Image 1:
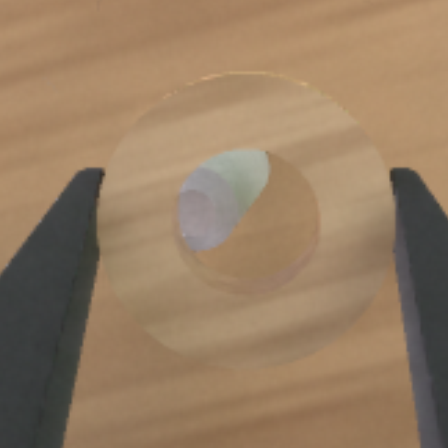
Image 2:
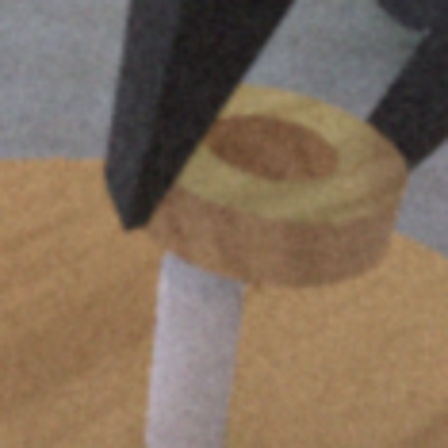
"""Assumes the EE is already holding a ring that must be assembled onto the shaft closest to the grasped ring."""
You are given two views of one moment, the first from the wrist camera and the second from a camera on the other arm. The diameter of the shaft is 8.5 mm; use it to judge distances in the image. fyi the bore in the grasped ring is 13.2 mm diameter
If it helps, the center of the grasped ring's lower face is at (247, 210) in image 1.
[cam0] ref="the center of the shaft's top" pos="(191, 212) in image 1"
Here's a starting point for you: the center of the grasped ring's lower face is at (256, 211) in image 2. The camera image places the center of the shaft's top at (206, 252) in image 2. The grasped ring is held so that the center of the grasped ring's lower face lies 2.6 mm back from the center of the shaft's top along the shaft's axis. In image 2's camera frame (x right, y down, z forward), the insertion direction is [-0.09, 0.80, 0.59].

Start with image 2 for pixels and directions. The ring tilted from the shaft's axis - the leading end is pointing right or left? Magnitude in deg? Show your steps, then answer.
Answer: Leading end at (256, 211)
10 mm back along its center line: (277, 121)
If it were straight, that would be at (268, 126)
The difference has a component of 8.1 px right
At about 10.7 px/mm, that's 8.1 / 10.7 = 0.8 mm
Its back end leans asin(0.8 / 10) = 5° that way, so its leading end points left
Answer: left, 5°
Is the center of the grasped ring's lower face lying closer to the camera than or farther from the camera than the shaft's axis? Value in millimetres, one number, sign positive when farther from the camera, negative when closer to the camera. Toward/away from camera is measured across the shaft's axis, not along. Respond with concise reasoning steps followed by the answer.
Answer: Image 2: leading end at (256, 211), shaft at (206, 252)
Image 1: leading end at (247, 210), shaft at (191, 212)
Let g be the gap along the axis, d the offset away from image 2's camera, and s the offset to the right in image 2
s ≈ 4.3 mm
In image 2 it looks 4.5 mm out along the axis: 0.78 g + 0.62 d - 0.01 s = 4.5
In image 1 it looks -3.8 mm out along the axis: 0.27 g - 0.95 d - 0.13 s = -3.8
Solving: g = 2.5 mm, d = 4.1 mm
Answer: 4.1
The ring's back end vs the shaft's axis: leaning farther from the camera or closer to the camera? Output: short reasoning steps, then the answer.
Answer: If it were straight, the ring would be seen about 54° from end-on
It's seen about 60° from end-on
Its back end leans 60 - 54 = 6° farther from the camera, so its leading end points closer to the camera
Answer: farther
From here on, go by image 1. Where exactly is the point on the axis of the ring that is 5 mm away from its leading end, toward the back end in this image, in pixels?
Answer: (246, 218)
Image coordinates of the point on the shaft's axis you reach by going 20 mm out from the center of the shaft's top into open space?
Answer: (145, 262)
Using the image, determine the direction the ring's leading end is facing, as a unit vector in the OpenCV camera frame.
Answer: [0.00, -0.06, 1.00]
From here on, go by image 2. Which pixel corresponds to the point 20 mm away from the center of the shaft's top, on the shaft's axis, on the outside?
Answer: (227, 74)
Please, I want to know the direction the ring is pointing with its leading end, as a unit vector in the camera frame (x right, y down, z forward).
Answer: [-0.17, 0.85, 0.50]
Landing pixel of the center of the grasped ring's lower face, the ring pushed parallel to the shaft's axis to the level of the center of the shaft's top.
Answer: (253, 232)
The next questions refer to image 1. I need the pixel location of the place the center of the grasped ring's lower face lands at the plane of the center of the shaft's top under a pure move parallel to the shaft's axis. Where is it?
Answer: (251, 204)
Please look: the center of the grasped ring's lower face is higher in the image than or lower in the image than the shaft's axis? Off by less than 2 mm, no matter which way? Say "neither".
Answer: neither
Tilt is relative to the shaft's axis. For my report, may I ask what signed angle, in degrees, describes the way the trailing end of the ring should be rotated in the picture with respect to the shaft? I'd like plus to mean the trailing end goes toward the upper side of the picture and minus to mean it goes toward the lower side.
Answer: -3°
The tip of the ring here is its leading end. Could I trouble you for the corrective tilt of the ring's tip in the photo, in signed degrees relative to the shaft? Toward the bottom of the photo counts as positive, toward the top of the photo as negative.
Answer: -3°
